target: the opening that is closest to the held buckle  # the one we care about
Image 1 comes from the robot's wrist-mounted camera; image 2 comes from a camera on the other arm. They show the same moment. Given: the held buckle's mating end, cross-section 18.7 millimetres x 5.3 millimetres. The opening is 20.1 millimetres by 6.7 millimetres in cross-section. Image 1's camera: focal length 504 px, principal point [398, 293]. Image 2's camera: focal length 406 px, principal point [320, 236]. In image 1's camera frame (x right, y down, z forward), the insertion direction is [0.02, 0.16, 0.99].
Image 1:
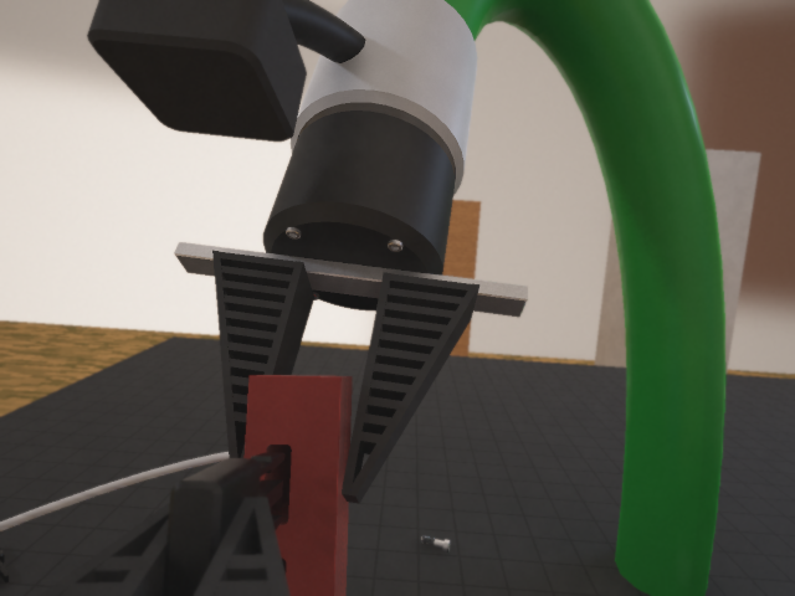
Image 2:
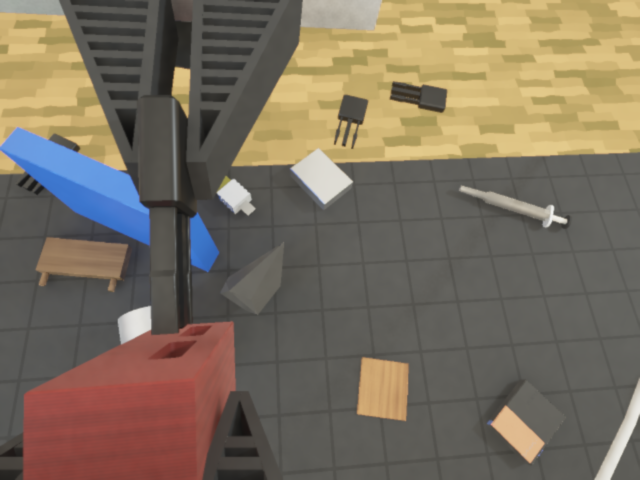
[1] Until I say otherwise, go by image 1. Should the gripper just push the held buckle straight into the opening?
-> Yes. It's lined up and straight, so slide it straight in.
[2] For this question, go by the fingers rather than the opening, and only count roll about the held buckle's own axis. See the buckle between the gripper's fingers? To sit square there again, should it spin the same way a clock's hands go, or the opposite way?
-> It should spin the opposite way to a clock's hands, by 2°.
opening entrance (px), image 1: [277, 484]
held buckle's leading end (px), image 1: [272, 487]
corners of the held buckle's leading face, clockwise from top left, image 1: [264, 452], [284, 452], [281, 523], [260, 522]
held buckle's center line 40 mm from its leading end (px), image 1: [211, 539]
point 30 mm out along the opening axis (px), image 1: [239, 517]
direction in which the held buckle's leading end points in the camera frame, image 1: [0.02, 0.16, 0.99]
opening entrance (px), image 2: [174, 349]
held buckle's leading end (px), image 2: [173, 328]
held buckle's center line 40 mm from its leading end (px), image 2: [170, 152]
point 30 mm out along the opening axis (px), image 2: [171, 215]
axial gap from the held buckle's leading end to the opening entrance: 4.6 mm
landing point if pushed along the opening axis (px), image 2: [174, 349]
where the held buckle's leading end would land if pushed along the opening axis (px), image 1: [277, 483]
